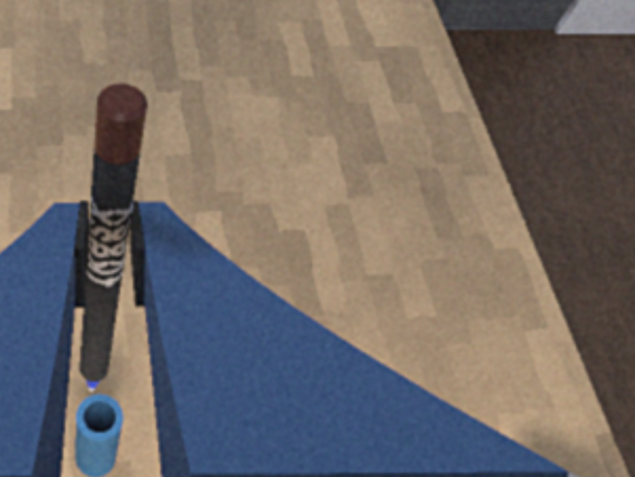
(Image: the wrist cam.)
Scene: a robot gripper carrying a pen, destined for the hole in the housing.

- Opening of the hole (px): (99, 416)
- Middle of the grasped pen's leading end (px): (91, 390)
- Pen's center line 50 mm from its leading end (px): (98, 325)
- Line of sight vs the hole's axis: 19 degrees
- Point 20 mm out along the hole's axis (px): (101, 396)
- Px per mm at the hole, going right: 2.9
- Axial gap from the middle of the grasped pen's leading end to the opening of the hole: 10.6 mm
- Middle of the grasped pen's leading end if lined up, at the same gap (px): (100, 406)
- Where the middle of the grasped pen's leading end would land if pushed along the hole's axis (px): (90, 401)
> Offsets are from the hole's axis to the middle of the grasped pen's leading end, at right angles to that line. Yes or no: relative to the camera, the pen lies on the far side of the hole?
Yes
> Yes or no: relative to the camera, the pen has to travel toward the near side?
Yes
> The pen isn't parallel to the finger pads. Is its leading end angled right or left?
Left
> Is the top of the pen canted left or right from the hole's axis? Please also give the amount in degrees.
Right, 1 degree
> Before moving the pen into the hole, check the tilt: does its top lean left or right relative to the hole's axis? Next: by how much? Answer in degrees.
Right, 1 degree
